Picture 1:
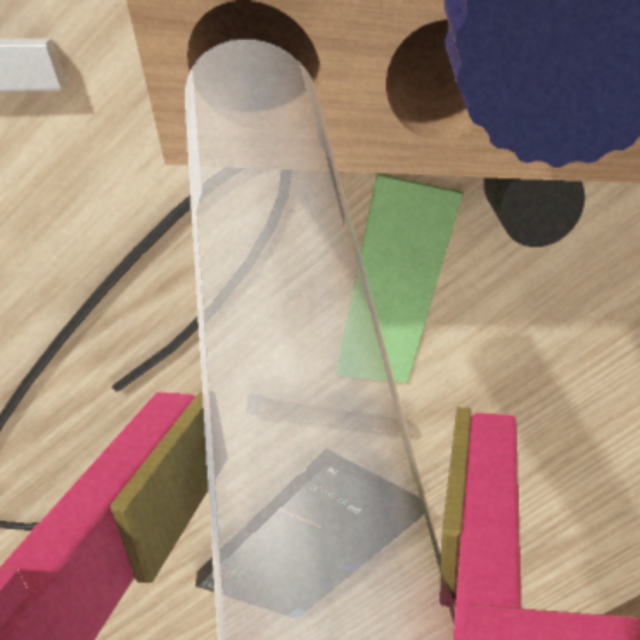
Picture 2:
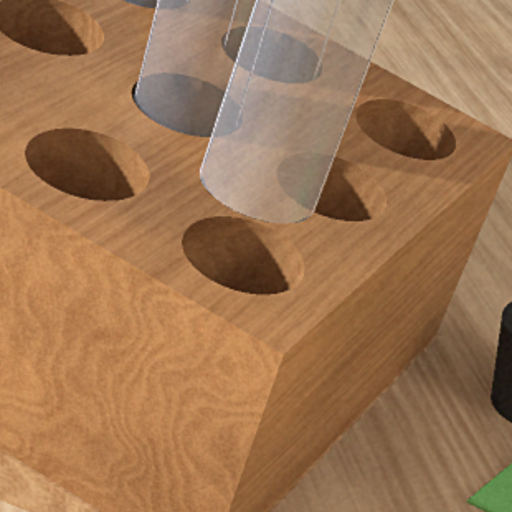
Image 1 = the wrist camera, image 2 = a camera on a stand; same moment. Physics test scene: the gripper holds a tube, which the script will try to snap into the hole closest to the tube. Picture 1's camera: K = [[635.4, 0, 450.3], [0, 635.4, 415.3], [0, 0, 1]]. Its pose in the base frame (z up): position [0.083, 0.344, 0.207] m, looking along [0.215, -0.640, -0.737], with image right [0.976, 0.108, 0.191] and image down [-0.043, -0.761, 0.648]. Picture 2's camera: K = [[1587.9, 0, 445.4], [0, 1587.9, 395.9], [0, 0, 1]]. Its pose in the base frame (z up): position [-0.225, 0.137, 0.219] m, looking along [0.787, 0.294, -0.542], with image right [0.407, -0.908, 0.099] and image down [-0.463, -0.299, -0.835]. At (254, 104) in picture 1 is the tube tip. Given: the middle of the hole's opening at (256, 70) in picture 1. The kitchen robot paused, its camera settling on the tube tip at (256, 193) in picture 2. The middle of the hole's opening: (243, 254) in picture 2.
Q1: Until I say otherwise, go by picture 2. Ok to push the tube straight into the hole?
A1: Not yet. Tilt the tube's rear end 5.4° to the near side, pivoting on its tip. Shift the tube 1 mm right. Then slide it straight in.
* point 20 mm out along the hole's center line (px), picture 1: (255, 117)
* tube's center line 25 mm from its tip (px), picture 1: (265, 173)
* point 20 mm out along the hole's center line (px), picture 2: (265, 187)
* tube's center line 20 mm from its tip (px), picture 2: (282, 119)
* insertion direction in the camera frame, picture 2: [-0.32, 0.73, 0.60]
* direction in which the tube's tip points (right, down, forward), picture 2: [-0.36, 0.78, 0.52]
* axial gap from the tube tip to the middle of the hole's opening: 17 mm
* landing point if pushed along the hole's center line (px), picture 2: (238, 251)
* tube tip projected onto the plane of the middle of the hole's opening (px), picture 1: (255, 64)
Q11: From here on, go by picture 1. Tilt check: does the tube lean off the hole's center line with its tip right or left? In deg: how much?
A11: 5.7° left
